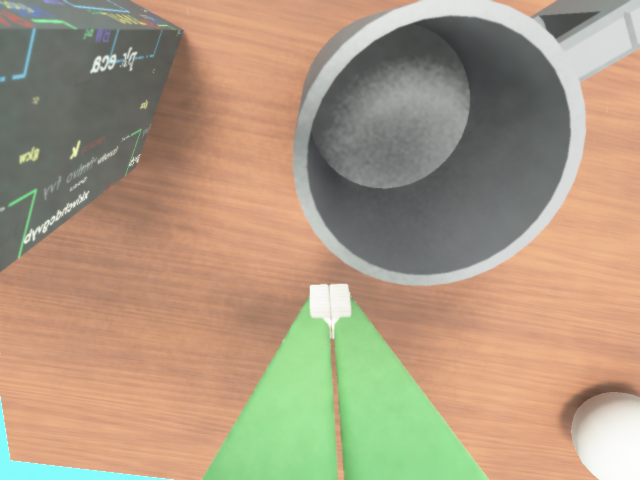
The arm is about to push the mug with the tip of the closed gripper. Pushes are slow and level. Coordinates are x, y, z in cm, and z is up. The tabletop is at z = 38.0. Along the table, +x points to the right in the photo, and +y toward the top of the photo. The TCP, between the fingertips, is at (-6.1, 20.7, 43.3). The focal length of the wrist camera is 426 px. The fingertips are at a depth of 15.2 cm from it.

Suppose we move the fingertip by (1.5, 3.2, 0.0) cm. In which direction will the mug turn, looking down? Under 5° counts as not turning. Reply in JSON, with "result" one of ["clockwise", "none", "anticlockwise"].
{"result": "none"}

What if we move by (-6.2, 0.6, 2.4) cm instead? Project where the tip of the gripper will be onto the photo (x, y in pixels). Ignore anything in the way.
(124, 322)

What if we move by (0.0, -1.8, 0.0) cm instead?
(328, 332)
